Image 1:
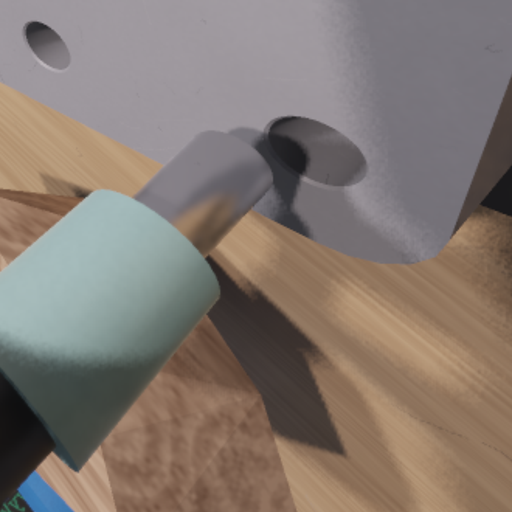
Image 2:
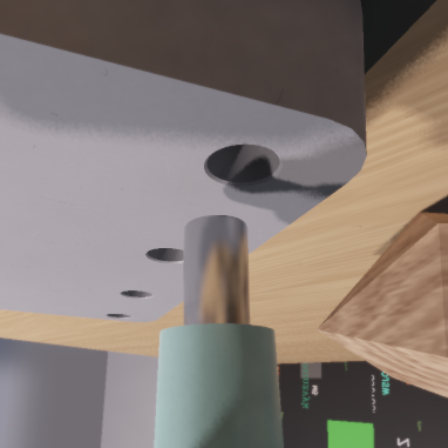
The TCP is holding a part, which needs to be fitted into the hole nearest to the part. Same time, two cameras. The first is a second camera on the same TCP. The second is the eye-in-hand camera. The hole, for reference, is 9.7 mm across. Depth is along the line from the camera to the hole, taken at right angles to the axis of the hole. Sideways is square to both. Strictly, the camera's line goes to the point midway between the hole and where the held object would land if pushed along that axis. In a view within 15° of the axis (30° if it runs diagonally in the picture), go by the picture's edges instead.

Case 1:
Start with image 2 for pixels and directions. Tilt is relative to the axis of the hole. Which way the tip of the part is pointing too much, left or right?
It points too much to the left.
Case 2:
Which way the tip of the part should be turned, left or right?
It should be turned to the right.
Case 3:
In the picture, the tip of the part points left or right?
left
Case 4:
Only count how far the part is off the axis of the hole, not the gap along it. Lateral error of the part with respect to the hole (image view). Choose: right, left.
Left
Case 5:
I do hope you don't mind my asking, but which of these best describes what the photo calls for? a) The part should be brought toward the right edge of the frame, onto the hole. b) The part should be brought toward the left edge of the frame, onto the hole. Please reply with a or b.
a
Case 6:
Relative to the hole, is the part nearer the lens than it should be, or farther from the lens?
Farther
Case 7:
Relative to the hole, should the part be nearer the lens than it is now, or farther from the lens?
Nearer
